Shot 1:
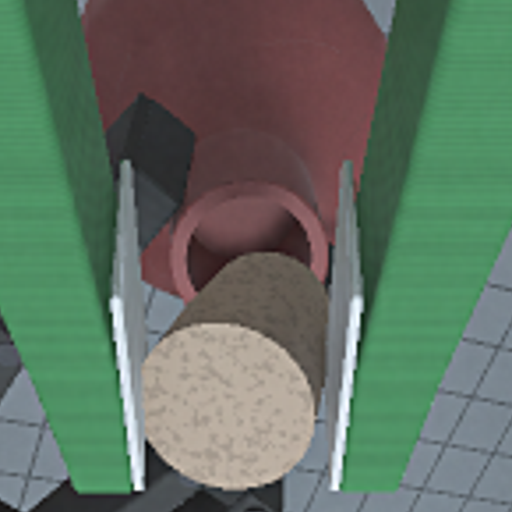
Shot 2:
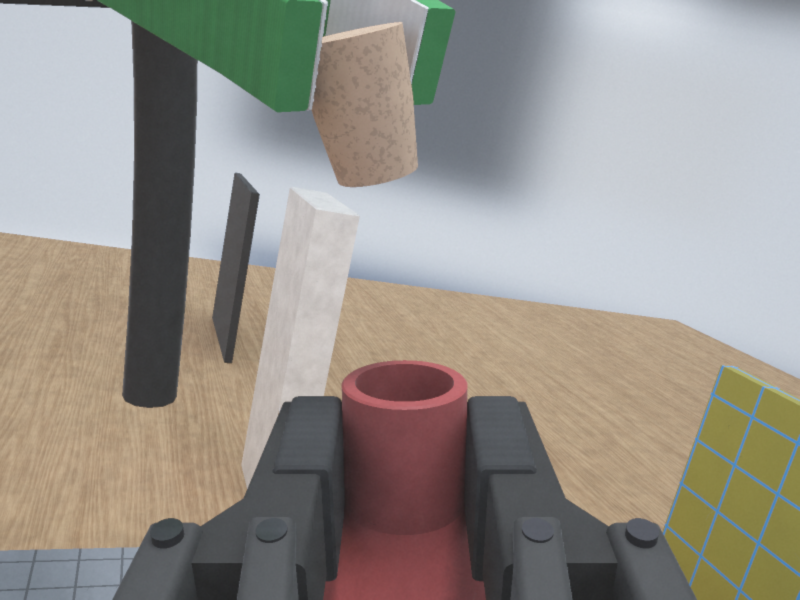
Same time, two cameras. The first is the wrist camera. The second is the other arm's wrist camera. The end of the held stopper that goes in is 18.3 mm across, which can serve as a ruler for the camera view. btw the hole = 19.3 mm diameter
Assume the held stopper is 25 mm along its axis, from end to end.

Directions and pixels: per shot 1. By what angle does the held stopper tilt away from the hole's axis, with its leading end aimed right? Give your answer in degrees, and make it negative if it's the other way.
+14
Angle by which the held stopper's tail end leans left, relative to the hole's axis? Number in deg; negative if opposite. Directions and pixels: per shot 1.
+14
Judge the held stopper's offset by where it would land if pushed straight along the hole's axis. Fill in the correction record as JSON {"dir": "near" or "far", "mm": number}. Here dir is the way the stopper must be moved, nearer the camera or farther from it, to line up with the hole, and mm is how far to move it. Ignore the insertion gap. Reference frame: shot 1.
{"dir": "far", "mm": 8.4}
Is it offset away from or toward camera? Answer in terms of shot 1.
Toward
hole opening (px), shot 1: (249, 260)
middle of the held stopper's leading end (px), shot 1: (269, 313)
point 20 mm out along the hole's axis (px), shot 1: (256, 313)
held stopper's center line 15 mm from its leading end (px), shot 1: (243, 367)
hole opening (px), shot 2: (404, 381)
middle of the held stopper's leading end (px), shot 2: (377, 173)
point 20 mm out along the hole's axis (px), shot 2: (404, 281)
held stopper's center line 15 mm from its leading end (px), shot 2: (360, 92)
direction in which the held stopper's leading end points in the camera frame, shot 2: [0.19, 0.89, 0.42]
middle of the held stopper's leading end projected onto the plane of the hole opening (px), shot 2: (379, 368)
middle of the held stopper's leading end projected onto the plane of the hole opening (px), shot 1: (252, 204)
